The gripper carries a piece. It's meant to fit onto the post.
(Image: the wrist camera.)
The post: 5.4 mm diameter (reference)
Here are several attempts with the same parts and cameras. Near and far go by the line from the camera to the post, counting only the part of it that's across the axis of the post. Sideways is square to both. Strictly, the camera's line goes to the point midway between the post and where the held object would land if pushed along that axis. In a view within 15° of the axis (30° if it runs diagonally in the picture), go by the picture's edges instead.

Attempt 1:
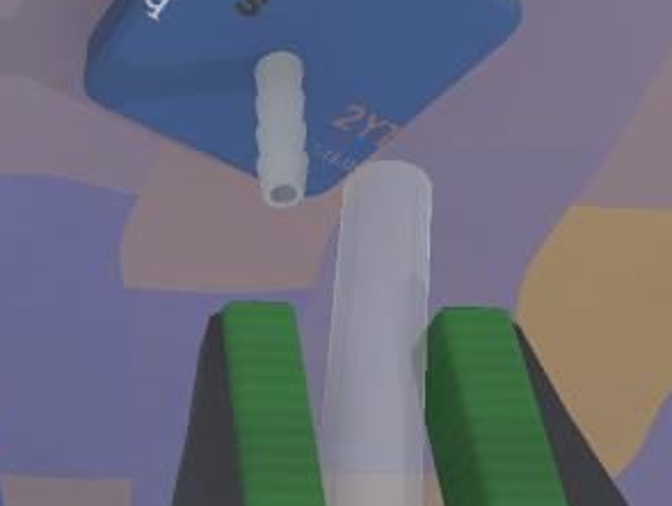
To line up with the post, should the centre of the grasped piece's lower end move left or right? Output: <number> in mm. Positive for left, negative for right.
+10.1

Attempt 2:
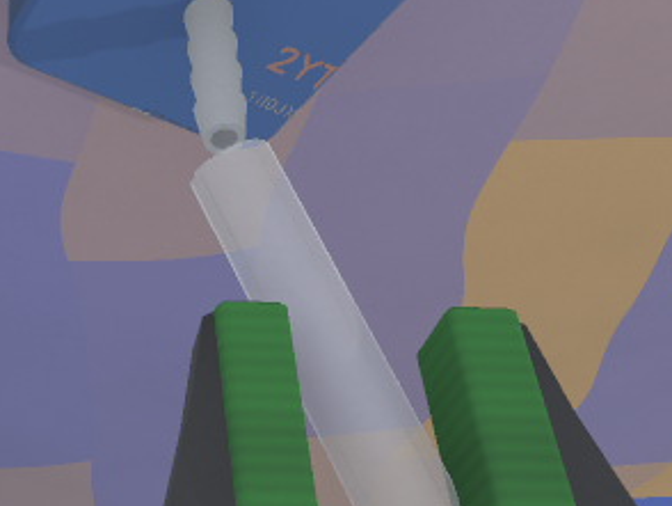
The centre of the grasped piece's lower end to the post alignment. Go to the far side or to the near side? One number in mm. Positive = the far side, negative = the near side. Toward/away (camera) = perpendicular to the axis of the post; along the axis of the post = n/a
+1.1
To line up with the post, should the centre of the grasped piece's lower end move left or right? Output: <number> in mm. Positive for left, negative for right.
+0.1

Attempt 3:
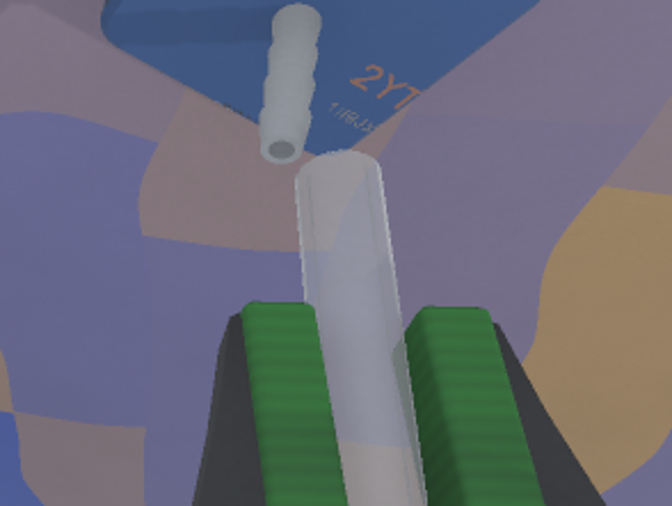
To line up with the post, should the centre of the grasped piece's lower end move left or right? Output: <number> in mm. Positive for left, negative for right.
+5.7

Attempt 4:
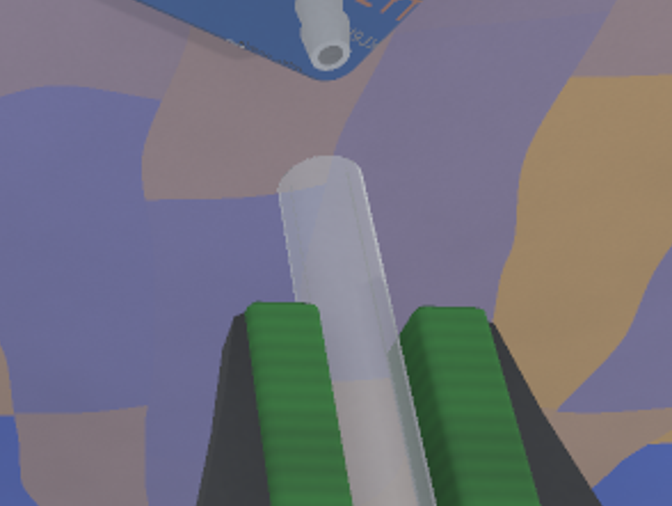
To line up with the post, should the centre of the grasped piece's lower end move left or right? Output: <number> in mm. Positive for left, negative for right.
-3.6

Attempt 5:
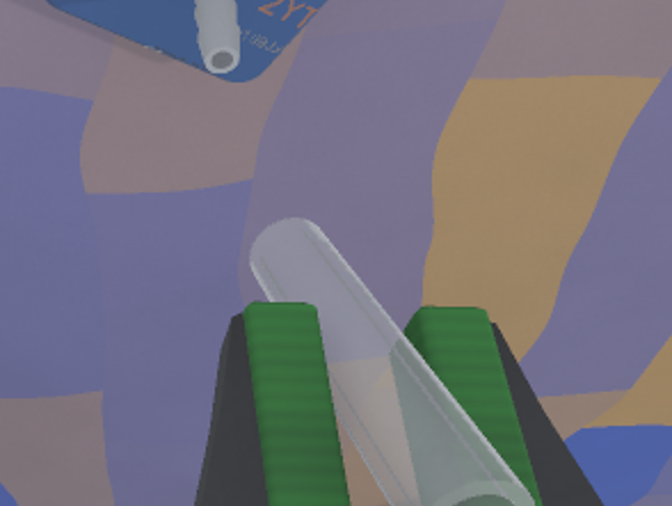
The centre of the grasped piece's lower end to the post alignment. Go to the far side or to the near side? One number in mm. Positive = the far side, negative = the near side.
-1.7
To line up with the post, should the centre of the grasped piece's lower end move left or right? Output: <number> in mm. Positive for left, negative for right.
+4.1

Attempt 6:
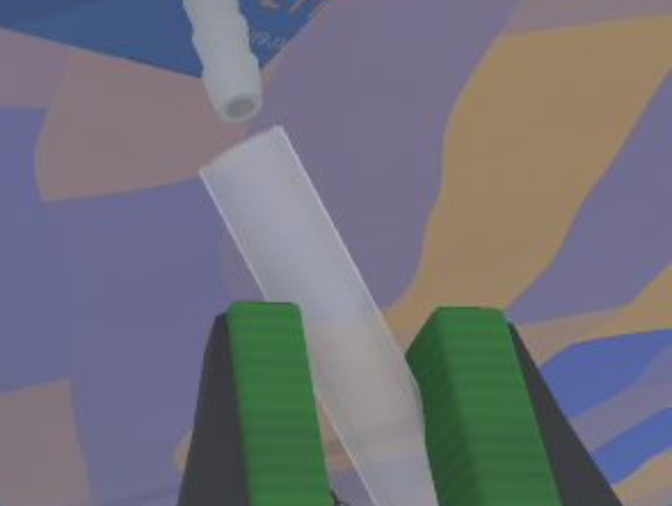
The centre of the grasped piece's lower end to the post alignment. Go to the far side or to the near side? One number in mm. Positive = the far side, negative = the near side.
+0.9
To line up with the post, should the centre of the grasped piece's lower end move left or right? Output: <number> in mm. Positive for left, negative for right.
-1.1

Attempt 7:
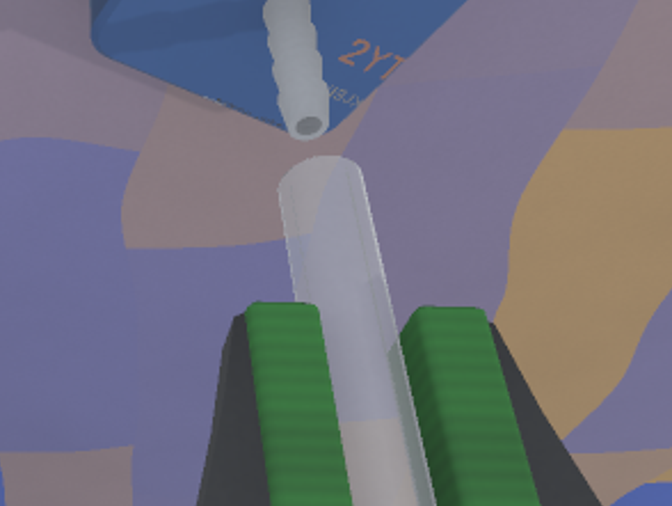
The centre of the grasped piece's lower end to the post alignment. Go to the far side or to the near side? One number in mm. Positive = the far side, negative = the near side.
0.0
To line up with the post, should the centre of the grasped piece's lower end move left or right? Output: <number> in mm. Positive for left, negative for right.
0.0

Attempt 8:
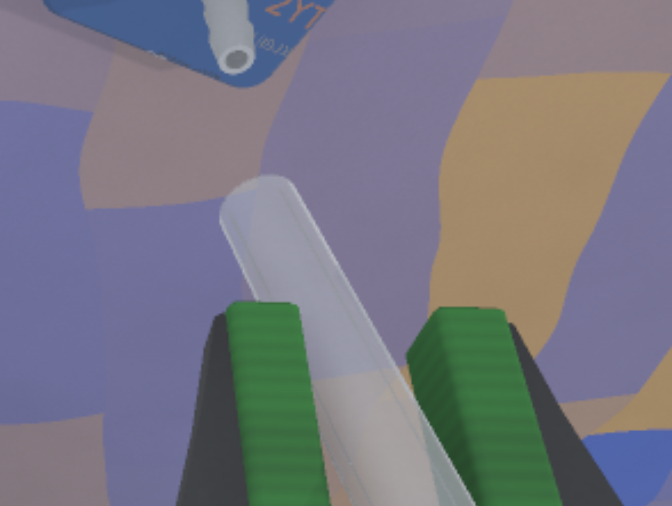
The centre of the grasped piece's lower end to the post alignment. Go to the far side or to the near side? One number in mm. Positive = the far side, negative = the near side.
+1.4
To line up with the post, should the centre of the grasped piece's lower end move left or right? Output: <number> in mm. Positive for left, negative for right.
-1.2
